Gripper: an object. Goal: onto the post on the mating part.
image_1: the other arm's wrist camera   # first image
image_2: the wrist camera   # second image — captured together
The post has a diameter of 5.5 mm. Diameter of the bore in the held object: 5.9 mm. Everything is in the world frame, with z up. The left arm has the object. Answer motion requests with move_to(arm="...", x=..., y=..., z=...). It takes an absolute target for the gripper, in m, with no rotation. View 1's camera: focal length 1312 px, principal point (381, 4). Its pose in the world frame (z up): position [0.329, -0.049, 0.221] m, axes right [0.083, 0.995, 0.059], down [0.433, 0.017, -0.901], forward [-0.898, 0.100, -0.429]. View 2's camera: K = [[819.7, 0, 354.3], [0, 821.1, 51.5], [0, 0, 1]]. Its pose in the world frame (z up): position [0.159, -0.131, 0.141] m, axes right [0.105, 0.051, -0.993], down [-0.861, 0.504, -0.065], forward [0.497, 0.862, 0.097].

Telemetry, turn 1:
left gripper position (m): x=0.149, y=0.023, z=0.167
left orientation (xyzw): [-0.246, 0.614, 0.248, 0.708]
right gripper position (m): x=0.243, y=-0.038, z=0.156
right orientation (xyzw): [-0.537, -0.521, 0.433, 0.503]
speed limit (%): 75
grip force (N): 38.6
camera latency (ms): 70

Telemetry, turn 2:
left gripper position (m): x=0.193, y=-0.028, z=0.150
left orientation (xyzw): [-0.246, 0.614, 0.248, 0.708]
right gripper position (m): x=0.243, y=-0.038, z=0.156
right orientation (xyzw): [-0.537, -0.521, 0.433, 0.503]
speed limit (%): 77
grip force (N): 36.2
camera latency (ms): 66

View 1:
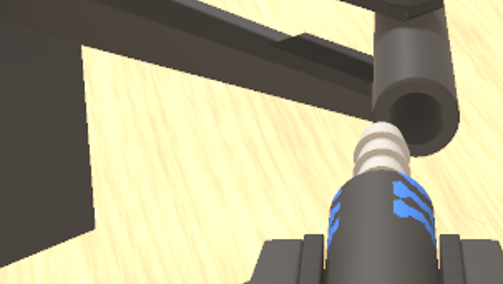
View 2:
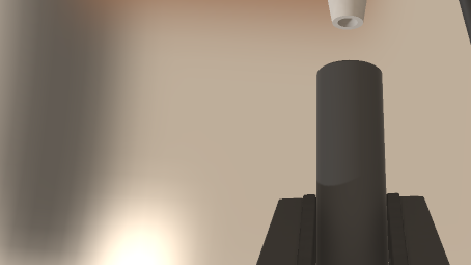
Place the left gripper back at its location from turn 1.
move_to(arm="left", x=0.149, y=0.023, z=0.167)

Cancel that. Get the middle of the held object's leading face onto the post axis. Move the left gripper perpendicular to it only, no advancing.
move_to(arm="left", x=0.193, y=-0.032, z=0.150)
